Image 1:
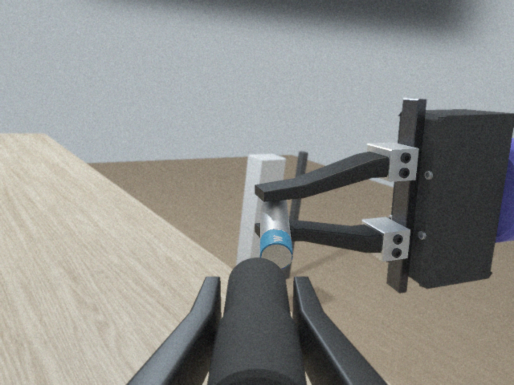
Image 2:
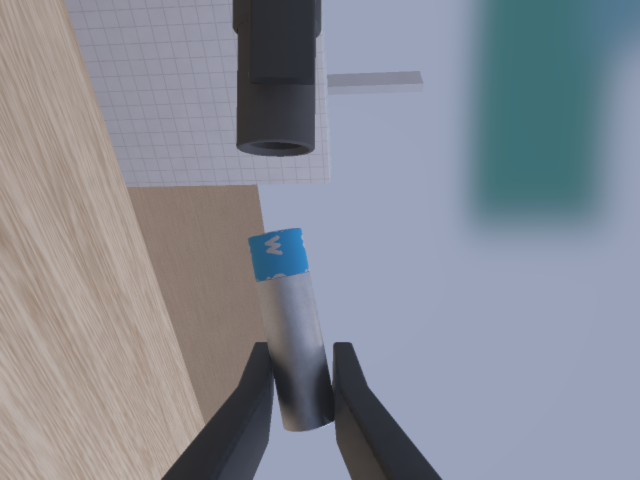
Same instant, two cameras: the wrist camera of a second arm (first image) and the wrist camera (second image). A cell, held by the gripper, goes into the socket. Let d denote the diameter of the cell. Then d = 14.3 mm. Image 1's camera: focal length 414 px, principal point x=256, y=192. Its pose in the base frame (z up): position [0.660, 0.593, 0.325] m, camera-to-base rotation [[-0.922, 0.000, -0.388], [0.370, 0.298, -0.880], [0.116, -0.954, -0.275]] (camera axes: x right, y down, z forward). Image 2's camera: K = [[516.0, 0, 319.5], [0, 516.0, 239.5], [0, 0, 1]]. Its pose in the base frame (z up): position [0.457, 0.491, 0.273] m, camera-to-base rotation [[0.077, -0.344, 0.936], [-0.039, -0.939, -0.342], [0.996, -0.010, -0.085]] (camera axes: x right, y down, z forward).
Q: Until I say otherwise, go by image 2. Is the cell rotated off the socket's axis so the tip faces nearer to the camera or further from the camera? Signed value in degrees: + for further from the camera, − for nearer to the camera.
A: +1

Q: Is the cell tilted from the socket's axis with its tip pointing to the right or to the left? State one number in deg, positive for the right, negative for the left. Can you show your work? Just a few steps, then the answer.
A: Tip at x=274, y=232
50 mm back along its center line: x=310, y=422
If it were straight, that would be at x=272, y=425
The difference has a component of 38.4 px to the right
At about 3.87 px/mm, that's 38.4 / 3.87 = 9.9 mm
Its tail end leans asin(9.9 / 50) = 11° that way, so its tip points to the left
So: -11

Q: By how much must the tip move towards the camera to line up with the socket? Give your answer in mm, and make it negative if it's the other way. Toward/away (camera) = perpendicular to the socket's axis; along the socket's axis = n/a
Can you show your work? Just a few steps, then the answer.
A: Image 2: tip at x=274, y=232, socket at x=275, y=149
Image 1: tip at x=276, y=257, socket at x=256, y=283
Let g be the gap along the axis, d the offset away from image 2's camera, and s the offset to the right in image 2
s ≈ -0.1 mm
In image 2 it looks 21.5 mm out along the axis: 0.98 g + 0.2 d = 21.5
In image 1 it looks 8.4 mm across the axis (right is positive): -1.0 d - 0.06 s = 8.4
Solving: g = 23.7 mm, d = -8.4 mm
So: -8.4
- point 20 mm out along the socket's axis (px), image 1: x=256, y=261
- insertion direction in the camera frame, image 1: [0.00, 0.26, -0.97]
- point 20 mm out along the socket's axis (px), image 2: x=274, y=220
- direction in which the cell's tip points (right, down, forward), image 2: [-0.19, -0.98, 0.04]
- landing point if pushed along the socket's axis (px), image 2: x=275, y=142
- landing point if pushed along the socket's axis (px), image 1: x=279, y=283
